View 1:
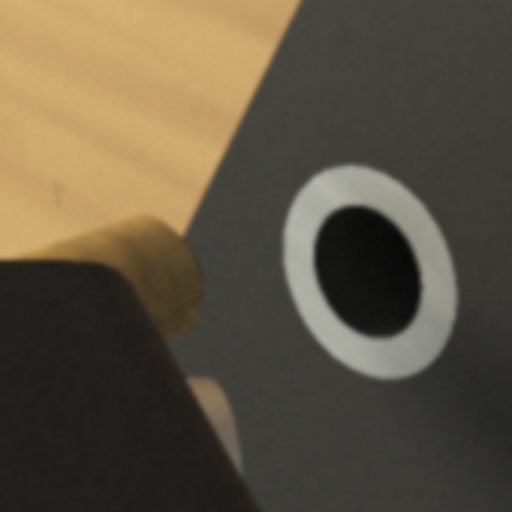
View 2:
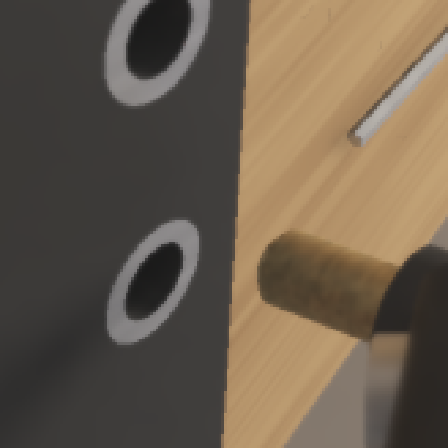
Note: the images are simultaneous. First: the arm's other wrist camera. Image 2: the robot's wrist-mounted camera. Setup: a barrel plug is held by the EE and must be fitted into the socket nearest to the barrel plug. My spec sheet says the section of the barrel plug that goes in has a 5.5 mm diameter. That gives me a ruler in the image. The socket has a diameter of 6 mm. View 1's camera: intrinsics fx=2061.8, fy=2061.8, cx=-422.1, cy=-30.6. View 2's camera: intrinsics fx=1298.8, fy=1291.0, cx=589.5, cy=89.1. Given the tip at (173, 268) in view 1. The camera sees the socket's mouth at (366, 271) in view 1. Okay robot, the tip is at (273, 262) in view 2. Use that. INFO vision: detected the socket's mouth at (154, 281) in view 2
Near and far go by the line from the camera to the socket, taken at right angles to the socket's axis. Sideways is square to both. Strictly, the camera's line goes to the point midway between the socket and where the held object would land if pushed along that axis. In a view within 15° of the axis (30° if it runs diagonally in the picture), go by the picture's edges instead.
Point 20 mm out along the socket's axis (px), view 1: (9, 365)
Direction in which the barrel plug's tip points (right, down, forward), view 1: [0.90, -0.22, 0.38]
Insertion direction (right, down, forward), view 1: [0.88, -0.12, 0.46]
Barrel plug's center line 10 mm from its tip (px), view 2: (396, 309)
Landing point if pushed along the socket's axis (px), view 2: (196, 224)
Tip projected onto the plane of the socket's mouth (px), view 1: (281, 242)

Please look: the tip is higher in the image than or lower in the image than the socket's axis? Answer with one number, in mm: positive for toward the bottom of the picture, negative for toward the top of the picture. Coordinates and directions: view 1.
-2

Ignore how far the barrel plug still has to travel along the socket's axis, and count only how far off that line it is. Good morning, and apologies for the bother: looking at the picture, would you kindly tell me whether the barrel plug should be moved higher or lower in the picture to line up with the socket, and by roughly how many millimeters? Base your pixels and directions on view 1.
Lower, by 2 mm

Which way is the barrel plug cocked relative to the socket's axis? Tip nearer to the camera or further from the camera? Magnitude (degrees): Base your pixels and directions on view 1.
Nearer, 6°

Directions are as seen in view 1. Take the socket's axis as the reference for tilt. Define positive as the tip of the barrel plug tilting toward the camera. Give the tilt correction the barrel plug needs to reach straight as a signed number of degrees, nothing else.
-6

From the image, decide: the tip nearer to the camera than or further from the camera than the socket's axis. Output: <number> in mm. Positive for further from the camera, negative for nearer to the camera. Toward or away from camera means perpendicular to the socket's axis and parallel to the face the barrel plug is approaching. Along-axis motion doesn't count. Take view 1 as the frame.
4
